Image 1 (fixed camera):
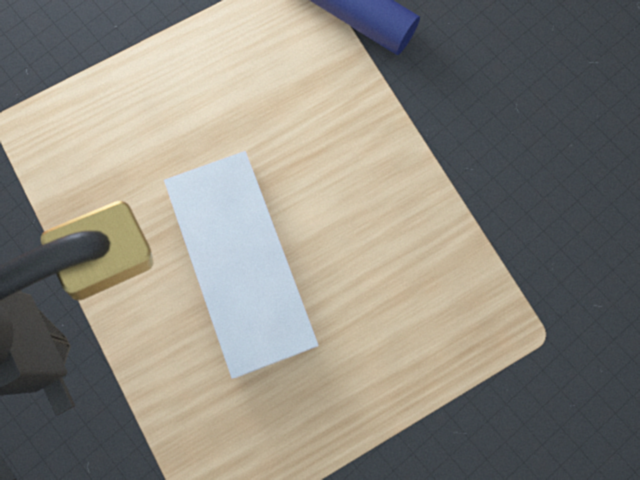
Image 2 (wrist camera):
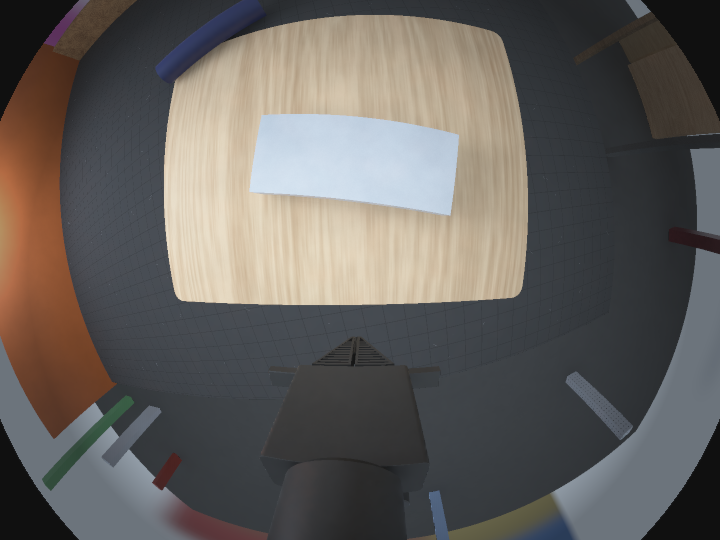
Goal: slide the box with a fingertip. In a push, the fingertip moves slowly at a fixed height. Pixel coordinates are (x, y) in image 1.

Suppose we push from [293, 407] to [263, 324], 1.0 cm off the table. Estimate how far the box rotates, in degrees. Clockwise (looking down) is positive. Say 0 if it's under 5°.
0
